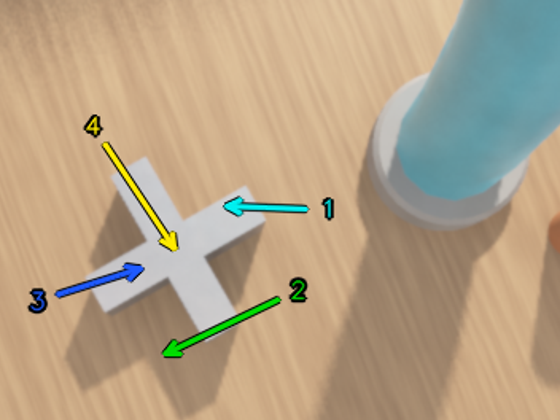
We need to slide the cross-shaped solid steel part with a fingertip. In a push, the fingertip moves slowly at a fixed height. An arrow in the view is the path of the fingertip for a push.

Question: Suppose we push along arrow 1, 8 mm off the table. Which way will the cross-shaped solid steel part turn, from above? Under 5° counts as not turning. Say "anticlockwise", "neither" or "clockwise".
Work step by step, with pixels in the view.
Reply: The push goes from [305, 209] to [227, 206].
In the view, it goes mostly left.
The center of mass is at [176, 252].
The push's line passes above the center of mass.
Pushing left, above the center of mass, turns it counterclockwise.
Answer: anticlockwise
